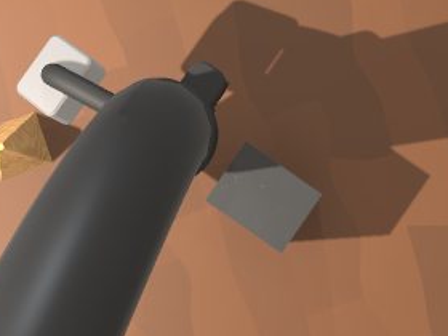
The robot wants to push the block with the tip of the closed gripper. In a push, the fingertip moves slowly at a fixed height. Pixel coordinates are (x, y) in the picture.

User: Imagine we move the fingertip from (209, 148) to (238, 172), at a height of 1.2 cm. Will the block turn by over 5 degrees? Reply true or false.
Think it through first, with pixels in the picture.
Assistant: In the picture, it goes mostly right.
The center of mass is at (263, 194).
The push's line passes through the center of mass.
Pushing right, through the center of mass, slides it with almost no turn.
Answer: false
